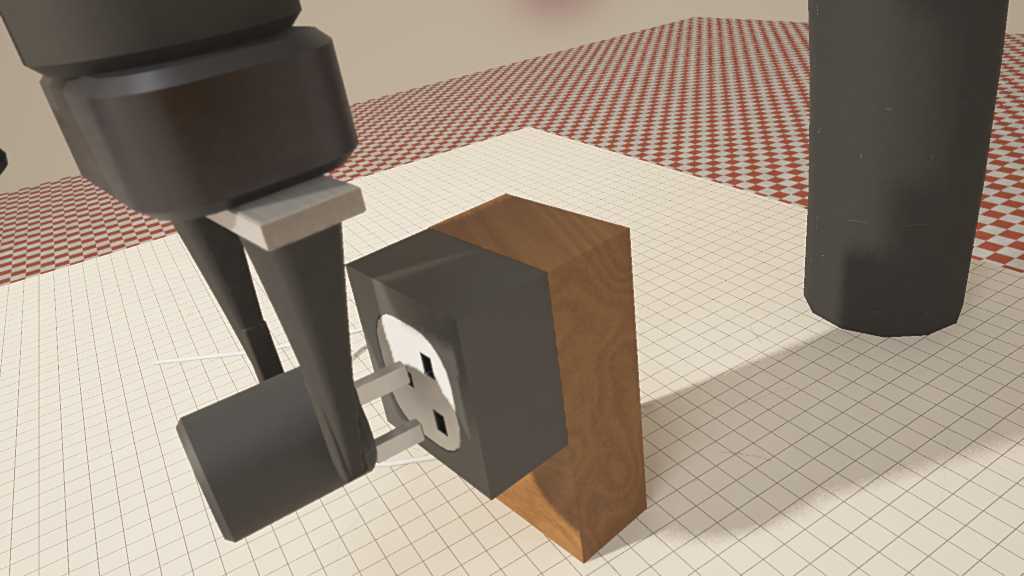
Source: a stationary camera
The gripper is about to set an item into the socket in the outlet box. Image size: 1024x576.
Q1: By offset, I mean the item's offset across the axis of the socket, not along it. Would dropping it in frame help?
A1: Yes

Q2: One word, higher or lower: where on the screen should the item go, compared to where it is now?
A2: lower

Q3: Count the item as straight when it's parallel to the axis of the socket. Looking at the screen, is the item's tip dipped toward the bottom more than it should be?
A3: Yes

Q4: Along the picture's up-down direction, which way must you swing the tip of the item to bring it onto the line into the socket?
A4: Upward

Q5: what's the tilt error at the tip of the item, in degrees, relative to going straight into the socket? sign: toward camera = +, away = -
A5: +6°

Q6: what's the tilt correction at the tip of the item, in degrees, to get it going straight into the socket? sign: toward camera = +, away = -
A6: -6°
